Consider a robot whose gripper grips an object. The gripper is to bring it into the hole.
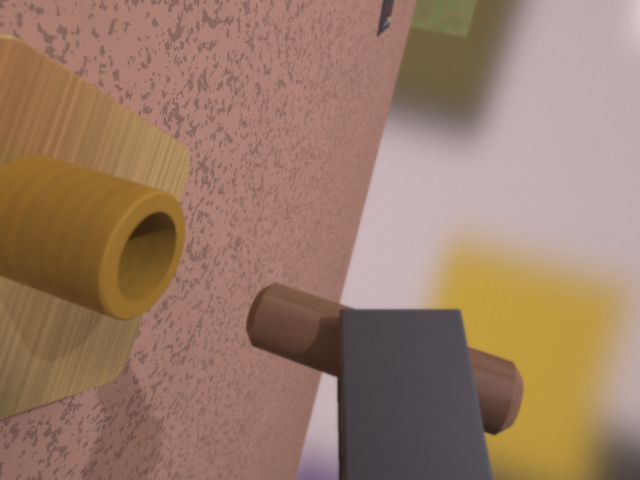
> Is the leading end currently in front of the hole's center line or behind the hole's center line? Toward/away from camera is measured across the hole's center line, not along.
behind

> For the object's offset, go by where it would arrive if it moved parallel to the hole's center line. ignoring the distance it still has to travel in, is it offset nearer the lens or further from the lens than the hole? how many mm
further from the lens, 23.6 mm
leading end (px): (256, 310)
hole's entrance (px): (149, 256)
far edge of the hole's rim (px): (170, 264)
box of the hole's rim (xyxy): [117, 211, 176, 301]
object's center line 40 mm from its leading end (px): (461, 383)
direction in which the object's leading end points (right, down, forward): [-0.94, -0.29, 0.20]
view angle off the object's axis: 73.8 degrees
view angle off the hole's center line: 59.8 degrees

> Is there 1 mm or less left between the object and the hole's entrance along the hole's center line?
no
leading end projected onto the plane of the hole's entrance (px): (202, 292)
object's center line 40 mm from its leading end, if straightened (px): (461, 381)
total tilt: 0.4 degrees
